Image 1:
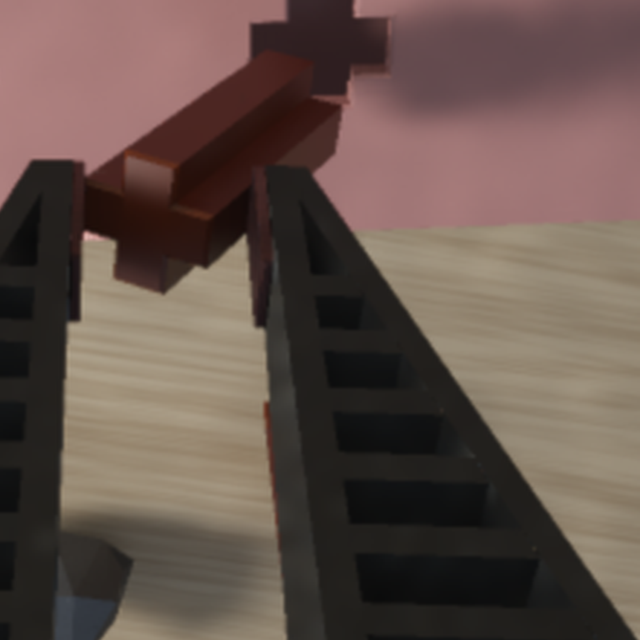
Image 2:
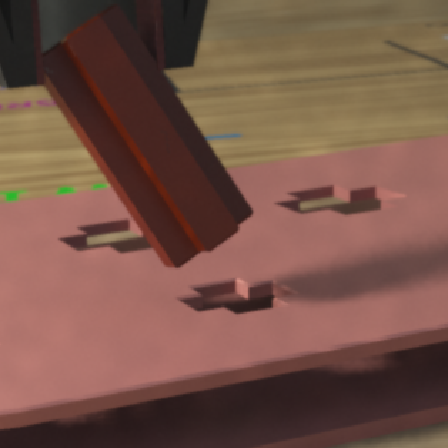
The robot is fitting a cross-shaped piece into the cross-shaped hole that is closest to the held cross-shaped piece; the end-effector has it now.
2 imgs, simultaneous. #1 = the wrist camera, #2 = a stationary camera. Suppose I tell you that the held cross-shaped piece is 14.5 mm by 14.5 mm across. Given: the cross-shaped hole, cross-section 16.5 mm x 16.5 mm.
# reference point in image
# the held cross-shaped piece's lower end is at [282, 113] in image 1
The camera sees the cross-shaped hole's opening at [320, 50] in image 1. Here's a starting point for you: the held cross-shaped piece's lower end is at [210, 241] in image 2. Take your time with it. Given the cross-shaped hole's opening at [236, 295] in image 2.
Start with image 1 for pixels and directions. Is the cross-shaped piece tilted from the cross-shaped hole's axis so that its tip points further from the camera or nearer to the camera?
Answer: further
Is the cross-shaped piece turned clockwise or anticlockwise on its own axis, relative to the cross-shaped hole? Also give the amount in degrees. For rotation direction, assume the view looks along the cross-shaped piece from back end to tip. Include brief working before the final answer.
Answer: Across its tip, its midline runs from [230, 99] to [337, 127]
Matched to the cross-shaped hole, that would run from [229, 104] to [337, 123]
So it's rolled about 5° clockwise
So: 5° clockwise
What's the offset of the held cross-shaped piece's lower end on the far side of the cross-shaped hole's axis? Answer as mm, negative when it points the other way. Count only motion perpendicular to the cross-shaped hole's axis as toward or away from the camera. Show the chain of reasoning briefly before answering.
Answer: Image 1: tip at [282, 113], cross-shaped hole at [320, 50]
Image 2: tip at [210, 241], cross-shaped hole at [236, 295]
Let g be the gap along the axis, d the offset away from image 1's camera, and s the offset to the right in image 1
s ≈ -5.3 mm
In image 1 it looks 6.5 mm out along the axis: 0.55 g + 0.83 d + 0.02 s = 6.5
In image 2 it looks 8.2 mm out along the axis: 0.96 g - 0.25 d + 0.17 s = 8.2
Solving: g = 9.9 mm, d = 1.4 mm
So: 1.4
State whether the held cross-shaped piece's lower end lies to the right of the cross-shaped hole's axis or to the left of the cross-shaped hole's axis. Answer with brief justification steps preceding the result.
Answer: Tip at [282, 113], cross-shaped hole at [320, 50]
Gap along the axis ≈ 9.9 mm
Pushed straight in, it lands at [277, 66]
Its miss has a component of 44.6 px to the left
Scale that way ≈ 8.37 px/mm
Offset = 44.6 / 8.37 = 5.3 mm
So: left
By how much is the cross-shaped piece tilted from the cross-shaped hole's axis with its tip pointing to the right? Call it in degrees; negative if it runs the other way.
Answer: 23
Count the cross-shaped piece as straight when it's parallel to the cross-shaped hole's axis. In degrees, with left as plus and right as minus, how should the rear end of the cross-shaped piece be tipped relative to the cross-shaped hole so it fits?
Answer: -23°
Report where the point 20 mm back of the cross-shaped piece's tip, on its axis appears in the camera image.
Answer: [213, 168]
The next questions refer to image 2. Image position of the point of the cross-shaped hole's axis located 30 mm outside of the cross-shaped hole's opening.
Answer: [230, 102]
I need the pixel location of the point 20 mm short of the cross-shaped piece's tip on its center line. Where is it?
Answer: [137, 131]
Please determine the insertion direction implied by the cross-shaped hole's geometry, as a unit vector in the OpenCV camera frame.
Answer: [0.09, 0.94, 0.32]
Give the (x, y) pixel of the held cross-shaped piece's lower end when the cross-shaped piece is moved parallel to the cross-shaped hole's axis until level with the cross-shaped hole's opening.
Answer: [212, 304]
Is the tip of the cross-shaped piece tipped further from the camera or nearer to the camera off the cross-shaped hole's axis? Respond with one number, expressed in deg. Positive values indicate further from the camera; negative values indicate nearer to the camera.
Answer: -3
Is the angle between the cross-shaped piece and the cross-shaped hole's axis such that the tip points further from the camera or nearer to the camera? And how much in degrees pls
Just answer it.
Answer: 3° nearer
